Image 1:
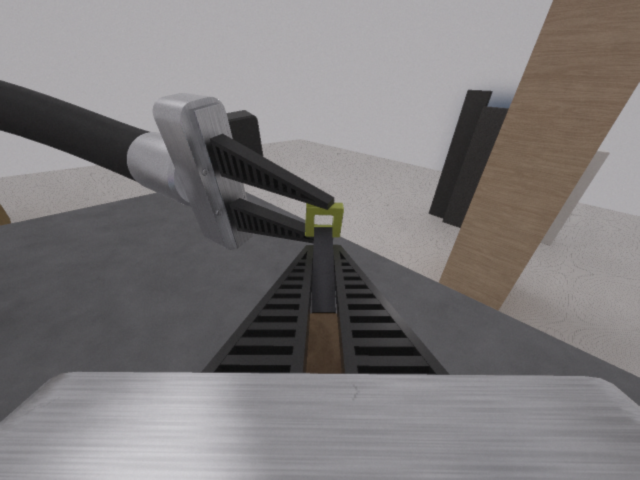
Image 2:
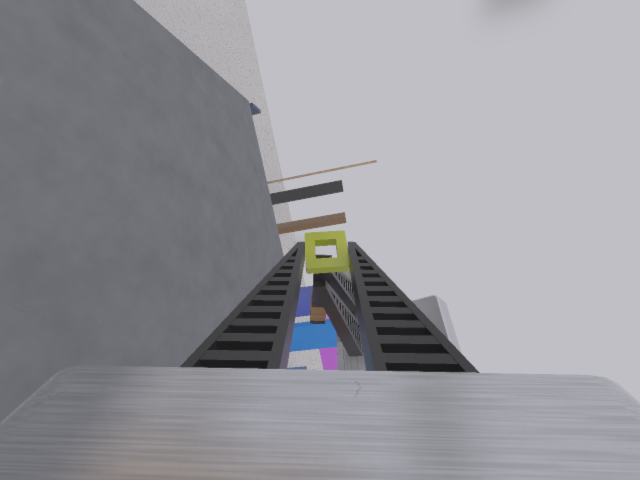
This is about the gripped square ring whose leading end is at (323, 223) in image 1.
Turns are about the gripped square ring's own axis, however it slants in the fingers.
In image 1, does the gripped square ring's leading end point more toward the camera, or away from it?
toward

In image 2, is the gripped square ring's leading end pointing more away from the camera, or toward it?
away
